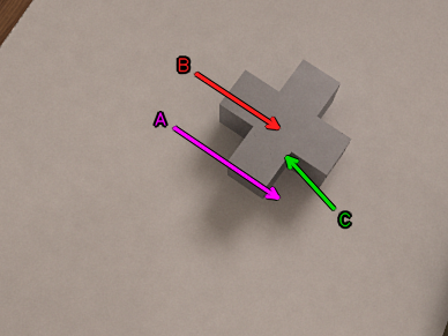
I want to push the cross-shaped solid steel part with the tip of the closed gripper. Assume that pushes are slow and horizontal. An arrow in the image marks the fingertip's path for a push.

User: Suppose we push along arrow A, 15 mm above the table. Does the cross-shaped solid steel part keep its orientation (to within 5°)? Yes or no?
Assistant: No

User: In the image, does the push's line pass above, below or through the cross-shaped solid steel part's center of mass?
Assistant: Below it

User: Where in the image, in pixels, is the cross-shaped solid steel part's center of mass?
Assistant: (282, 130)

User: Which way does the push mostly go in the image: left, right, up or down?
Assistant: right

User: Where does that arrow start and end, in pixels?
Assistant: From (174, 128) to (277, 197)
